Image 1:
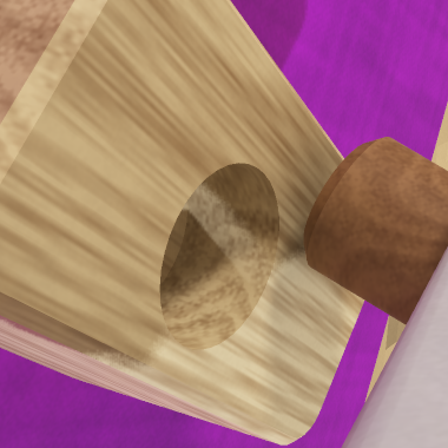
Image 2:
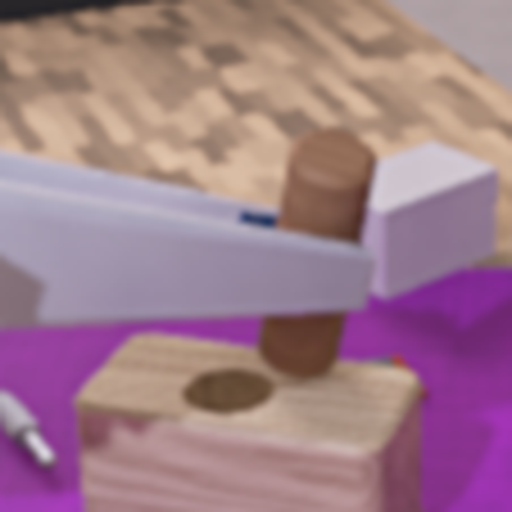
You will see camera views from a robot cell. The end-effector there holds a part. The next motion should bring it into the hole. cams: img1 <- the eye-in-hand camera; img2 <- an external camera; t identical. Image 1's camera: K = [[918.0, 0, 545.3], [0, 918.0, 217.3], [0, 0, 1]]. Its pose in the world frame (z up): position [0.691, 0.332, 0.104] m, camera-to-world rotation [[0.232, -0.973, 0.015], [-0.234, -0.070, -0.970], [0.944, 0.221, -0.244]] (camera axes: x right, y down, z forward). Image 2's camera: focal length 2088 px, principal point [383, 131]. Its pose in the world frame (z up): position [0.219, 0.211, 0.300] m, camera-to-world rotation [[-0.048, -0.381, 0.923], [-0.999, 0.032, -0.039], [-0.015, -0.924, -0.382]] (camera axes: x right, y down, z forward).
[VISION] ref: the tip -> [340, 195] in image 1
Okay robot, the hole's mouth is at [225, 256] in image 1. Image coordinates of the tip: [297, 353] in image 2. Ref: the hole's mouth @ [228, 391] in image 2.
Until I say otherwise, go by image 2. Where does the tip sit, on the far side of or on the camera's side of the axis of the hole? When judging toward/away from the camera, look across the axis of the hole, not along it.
far side
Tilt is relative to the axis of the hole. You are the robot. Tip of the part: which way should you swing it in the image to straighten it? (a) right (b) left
a
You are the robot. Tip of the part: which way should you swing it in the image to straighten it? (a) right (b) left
a
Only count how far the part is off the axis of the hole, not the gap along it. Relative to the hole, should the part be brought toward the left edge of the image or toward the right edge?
It should be brought toward the left edge.
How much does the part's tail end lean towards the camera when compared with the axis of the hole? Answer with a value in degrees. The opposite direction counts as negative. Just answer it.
17
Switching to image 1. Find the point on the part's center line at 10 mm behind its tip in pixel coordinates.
[400, 231]
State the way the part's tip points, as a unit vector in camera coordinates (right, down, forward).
[-0.86, -0.50, 0.09]
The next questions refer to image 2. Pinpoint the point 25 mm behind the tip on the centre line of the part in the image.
[310, 283]
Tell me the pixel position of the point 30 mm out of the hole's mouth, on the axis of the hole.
[223, 284]
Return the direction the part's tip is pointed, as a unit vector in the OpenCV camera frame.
[-0.15, 0.77, 0.62]
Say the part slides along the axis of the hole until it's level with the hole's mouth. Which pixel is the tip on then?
[297, 368]
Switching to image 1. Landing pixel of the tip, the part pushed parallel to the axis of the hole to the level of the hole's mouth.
[313, 189]
